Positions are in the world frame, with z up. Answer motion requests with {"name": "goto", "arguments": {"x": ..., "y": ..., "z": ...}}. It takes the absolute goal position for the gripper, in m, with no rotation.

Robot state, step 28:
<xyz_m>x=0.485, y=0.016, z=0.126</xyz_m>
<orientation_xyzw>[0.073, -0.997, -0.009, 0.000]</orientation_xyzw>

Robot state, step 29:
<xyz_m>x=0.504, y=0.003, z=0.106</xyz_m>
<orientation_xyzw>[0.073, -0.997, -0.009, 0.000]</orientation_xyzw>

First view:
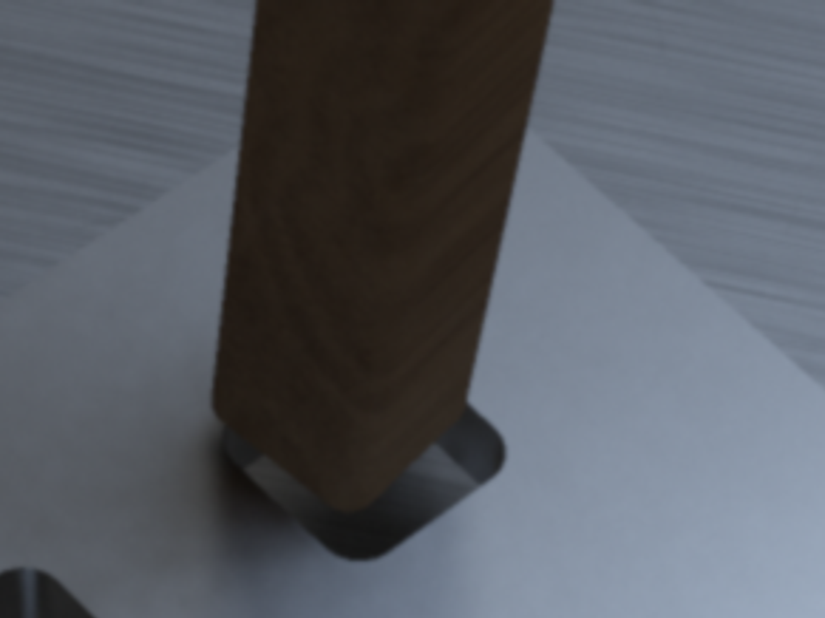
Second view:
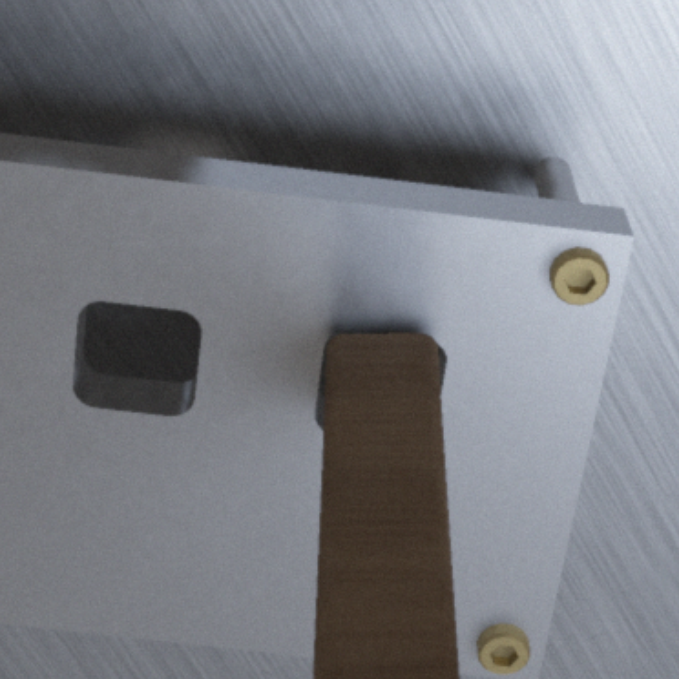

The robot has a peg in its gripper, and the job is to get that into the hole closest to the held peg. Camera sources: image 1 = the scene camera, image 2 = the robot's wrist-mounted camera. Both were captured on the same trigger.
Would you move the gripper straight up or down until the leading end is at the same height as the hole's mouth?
{"name": "goto", "arguments": {"x": 0.504, "y": 0.003, "z": 0.104}}
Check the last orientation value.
[0.073, -0.997, -0.009, 0.000]
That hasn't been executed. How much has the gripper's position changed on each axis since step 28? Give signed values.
x=0.019, y=-0.013, z=-0.020
